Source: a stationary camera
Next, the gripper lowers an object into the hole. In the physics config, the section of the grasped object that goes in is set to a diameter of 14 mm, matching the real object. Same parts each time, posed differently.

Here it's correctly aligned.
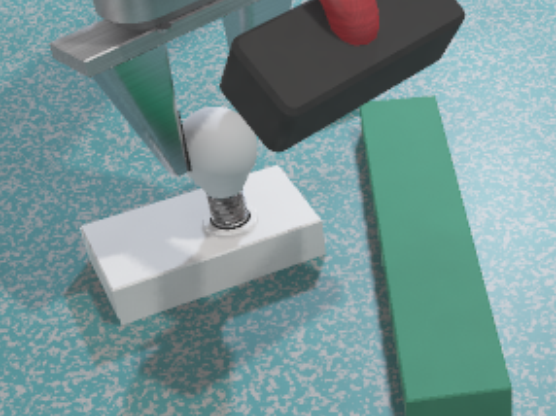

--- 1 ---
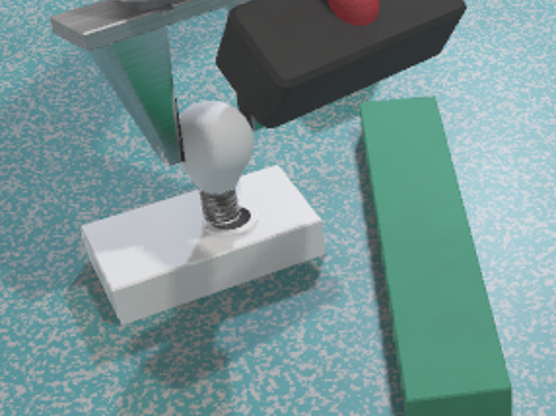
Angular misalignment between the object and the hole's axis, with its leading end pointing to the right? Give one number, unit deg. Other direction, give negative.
-3
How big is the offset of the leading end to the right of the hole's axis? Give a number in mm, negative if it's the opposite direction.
-2.9
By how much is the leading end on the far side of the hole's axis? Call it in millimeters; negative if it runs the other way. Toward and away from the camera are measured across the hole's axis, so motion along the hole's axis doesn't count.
-2.1
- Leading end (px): (222, 215)

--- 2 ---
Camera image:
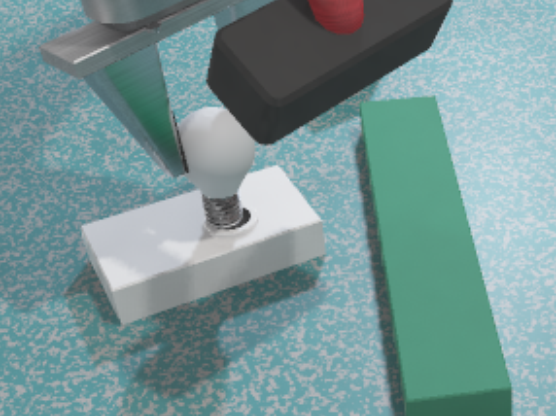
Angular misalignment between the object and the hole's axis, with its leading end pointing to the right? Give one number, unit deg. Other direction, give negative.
-2
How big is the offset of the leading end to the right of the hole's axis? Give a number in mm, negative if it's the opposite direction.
-2.2
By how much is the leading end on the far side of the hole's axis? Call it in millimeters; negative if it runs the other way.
-0.7
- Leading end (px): (224, 217)

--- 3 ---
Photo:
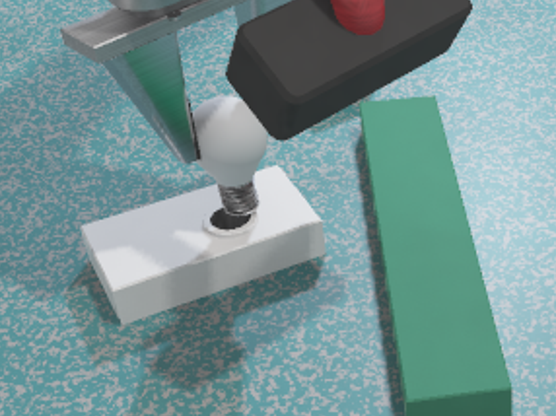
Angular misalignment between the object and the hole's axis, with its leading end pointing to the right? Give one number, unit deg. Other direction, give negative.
1
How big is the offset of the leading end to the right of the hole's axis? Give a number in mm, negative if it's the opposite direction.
4.8
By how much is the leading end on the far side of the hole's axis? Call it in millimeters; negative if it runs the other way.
3.4
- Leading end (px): (241, 205)

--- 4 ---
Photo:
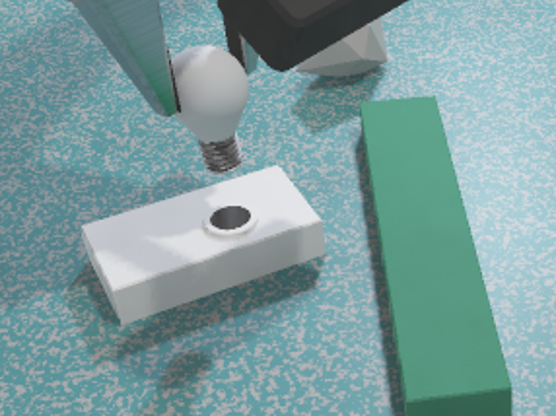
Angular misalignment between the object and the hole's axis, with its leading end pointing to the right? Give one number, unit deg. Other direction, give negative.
2
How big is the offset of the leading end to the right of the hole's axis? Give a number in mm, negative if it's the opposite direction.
1.4
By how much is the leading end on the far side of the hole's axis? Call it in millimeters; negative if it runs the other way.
-1.1
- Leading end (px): (224, 163)
